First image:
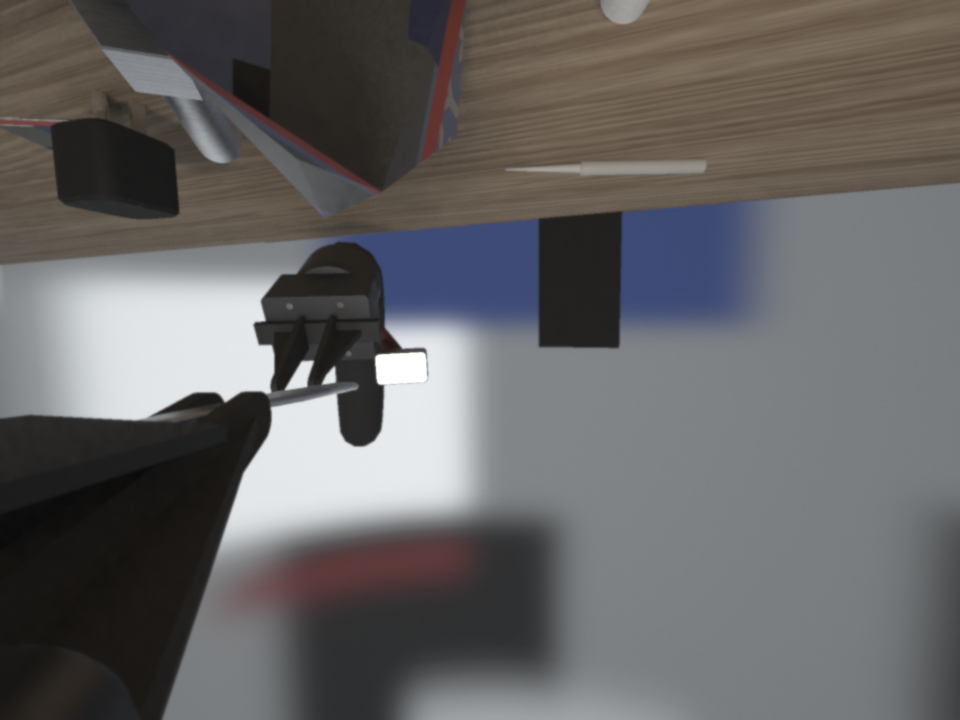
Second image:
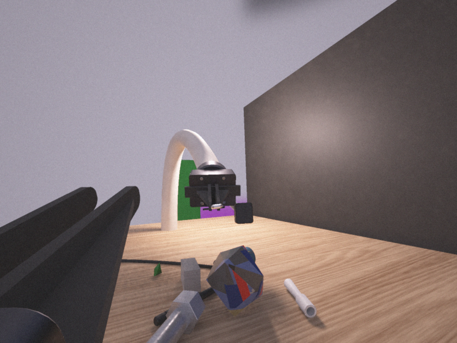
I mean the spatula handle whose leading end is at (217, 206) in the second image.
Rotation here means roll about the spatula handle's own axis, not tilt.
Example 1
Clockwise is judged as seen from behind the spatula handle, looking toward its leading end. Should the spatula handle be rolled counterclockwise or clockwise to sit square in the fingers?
counterclockwise
